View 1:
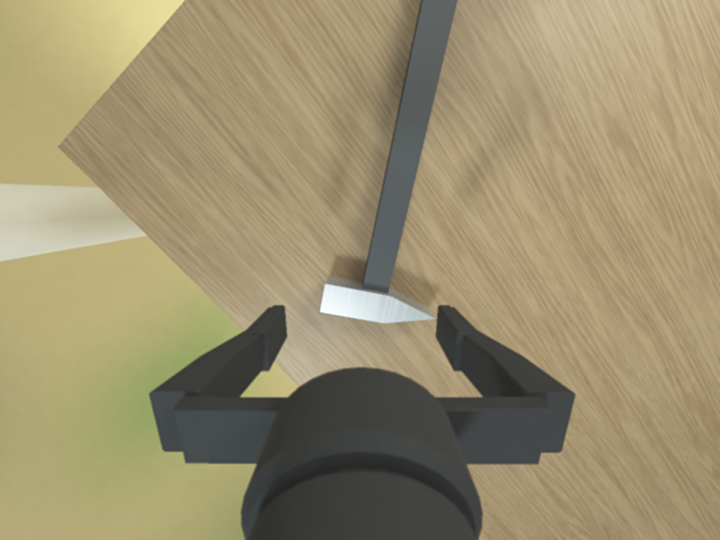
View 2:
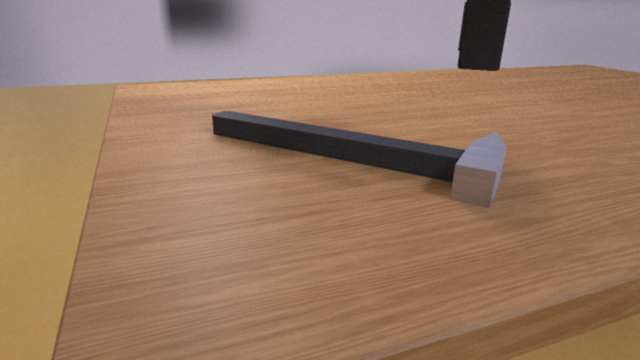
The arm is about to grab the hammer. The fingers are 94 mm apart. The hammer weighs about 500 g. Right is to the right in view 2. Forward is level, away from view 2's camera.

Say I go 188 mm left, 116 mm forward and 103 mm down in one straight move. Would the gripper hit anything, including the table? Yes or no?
Yes
